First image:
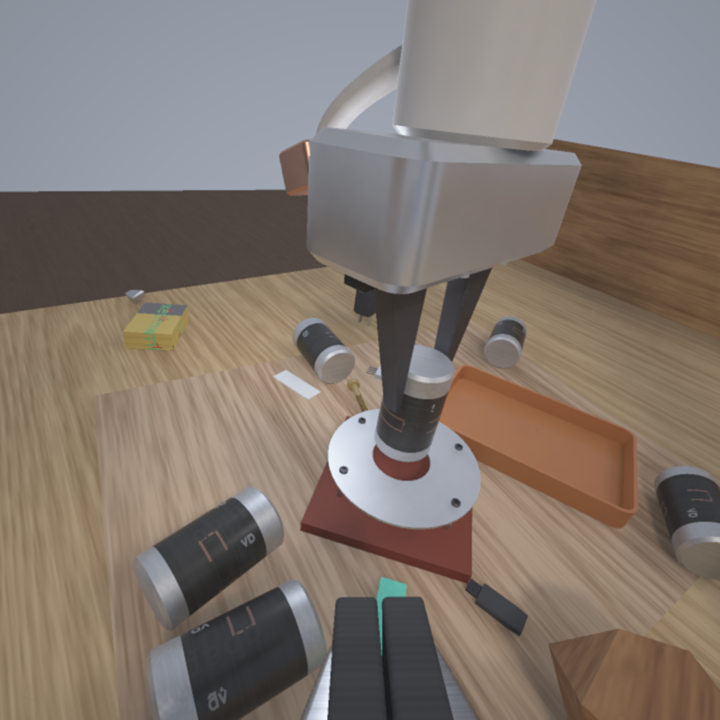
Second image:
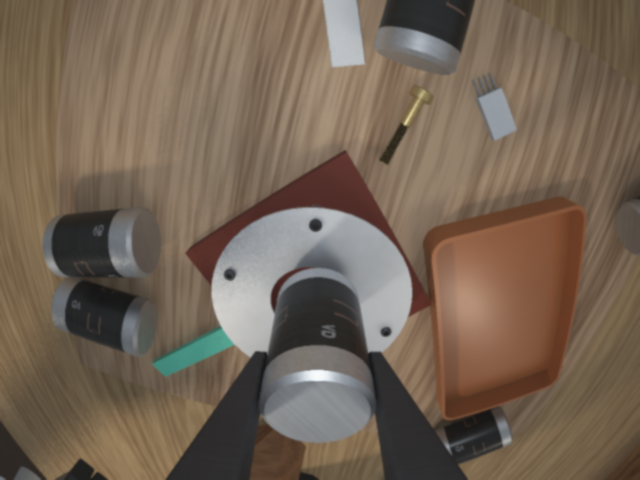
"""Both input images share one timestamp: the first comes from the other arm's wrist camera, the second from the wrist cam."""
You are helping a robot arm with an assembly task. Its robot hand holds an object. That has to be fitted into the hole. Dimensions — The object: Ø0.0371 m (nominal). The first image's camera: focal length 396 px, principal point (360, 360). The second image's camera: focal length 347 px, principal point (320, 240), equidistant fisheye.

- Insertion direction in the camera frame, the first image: [-0.13, 0.83, 0.54]
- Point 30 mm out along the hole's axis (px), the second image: (307, 342)
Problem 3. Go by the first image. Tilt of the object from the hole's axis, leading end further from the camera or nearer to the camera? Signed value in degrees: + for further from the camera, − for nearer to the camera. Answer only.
0
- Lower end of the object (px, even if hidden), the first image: (401, 442)
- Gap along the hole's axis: 7 mm
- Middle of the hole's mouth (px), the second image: (309, 301)
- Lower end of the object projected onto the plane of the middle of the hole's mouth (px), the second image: (318, 293)
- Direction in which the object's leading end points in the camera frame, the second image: [0.00, -0.40, 0.91]
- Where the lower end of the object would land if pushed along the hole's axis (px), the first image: (399, 449)
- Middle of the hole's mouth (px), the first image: (401, 457)
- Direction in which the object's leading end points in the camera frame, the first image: [-0.13, 0.83, 0.54]
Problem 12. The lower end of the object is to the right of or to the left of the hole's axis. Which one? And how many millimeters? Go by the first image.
2 mm left
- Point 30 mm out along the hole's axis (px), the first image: (410, 423)
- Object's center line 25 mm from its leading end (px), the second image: (318, 335)
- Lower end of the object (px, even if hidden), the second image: (318, 301)
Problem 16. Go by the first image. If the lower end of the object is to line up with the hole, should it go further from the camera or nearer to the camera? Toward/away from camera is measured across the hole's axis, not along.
Nearer
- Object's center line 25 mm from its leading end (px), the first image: (409, 413)
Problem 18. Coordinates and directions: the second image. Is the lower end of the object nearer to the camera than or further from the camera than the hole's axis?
Nearer
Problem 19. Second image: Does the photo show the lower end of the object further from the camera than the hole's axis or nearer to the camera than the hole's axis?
Nearer
